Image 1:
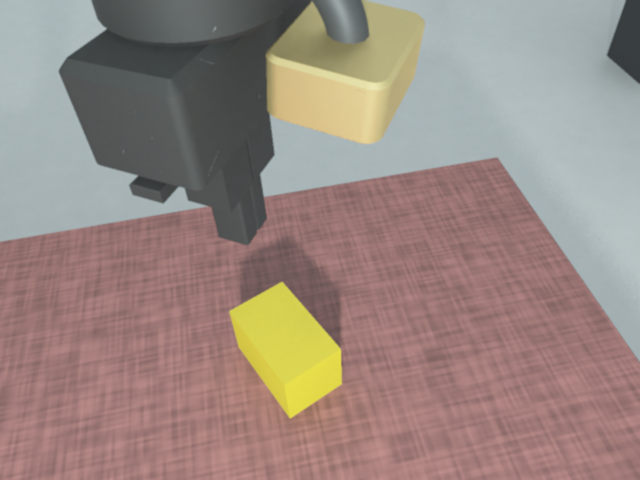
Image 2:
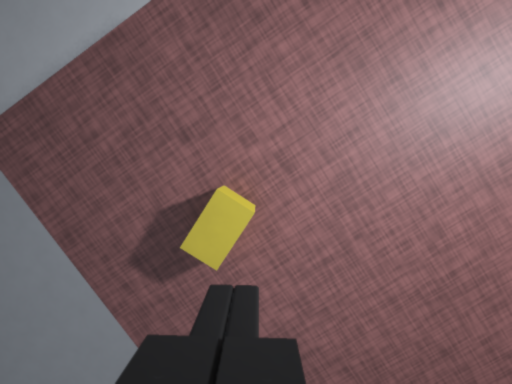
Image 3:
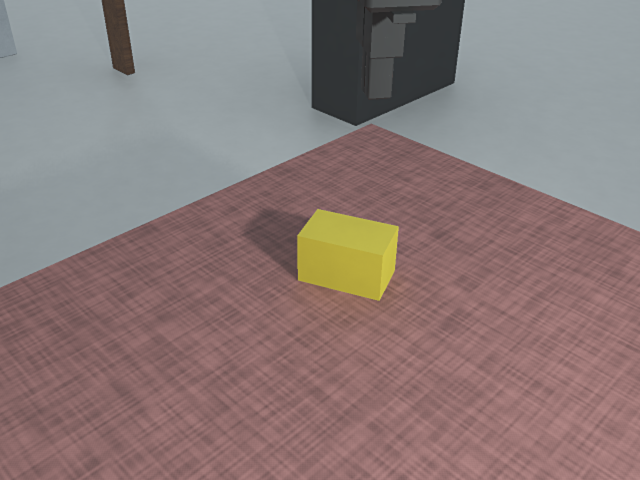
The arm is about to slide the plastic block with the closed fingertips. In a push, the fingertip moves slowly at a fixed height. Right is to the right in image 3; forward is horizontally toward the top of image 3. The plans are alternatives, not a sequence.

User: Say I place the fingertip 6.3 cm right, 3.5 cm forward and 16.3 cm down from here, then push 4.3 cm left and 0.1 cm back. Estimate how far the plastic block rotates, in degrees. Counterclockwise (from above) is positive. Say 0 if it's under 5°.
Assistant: 0

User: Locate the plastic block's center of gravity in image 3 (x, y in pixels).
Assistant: (347, 253)

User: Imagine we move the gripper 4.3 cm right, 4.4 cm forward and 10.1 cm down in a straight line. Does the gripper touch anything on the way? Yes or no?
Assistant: No

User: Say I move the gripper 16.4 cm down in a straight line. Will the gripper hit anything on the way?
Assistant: Yes

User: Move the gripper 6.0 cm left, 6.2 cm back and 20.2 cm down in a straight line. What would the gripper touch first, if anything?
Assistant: The table
